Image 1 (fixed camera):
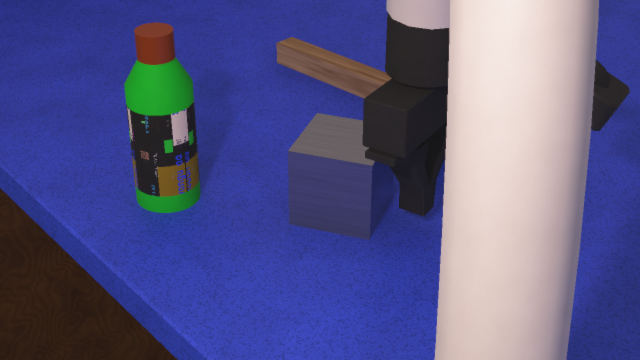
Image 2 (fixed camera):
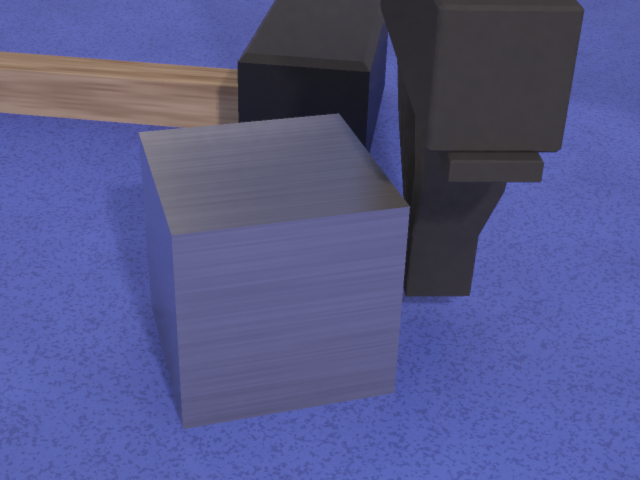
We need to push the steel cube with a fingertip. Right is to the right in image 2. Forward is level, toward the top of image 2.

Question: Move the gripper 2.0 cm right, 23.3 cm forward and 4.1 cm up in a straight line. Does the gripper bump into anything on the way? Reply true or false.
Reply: false
